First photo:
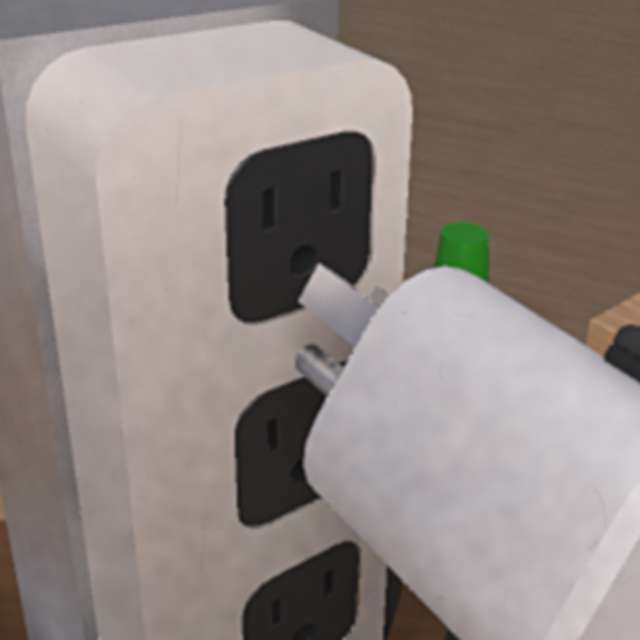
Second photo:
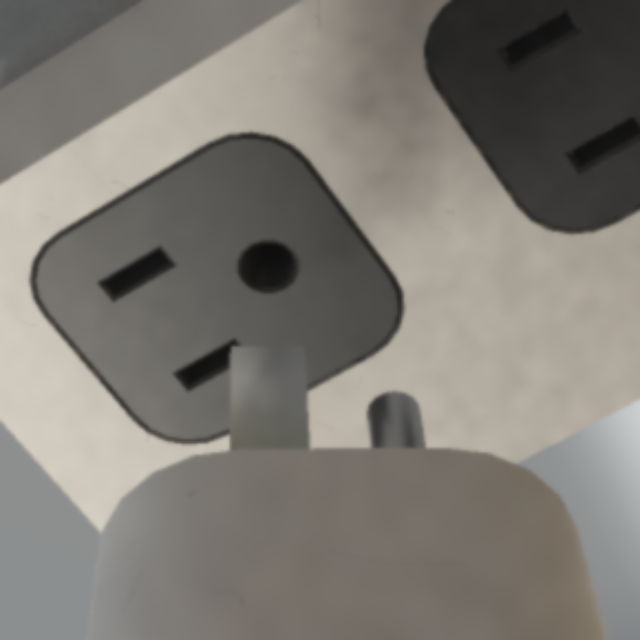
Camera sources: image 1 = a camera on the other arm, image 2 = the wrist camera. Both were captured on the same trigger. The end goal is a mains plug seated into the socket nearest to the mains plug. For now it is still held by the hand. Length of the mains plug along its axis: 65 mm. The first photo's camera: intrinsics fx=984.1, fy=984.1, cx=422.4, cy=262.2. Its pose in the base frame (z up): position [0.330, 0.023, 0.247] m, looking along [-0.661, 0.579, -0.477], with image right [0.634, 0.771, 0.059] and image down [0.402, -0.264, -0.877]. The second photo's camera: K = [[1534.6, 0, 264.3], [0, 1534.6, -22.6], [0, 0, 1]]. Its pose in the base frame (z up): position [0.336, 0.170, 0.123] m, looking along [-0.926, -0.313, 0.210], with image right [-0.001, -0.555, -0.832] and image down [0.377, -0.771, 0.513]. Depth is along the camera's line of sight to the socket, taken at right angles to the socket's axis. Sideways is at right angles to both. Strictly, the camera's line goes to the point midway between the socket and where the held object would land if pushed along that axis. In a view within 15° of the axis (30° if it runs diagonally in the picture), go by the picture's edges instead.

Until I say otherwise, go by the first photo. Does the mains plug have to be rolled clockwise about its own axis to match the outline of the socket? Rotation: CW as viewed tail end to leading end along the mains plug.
no
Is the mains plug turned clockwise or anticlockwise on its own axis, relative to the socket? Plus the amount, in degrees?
clockwise, 34°
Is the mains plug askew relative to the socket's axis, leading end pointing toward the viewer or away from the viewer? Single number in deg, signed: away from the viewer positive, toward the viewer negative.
1
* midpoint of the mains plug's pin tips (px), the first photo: (324, 322)
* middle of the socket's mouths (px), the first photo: (304, 229)
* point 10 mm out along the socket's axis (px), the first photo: (339, 253)
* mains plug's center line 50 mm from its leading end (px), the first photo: (559, 513)
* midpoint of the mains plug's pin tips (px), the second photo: (326, 410)
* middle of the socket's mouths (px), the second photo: (217, 295)
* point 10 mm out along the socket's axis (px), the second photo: (214, 358)
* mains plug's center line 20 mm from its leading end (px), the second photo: (338, 580)
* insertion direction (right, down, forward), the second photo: [0.00, -0.38, 0.93]
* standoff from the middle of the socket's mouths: 16 mm
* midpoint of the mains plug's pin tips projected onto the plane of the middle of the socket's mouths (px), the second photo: (320, 307)
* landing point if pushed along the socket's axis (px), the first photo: (269, 280)
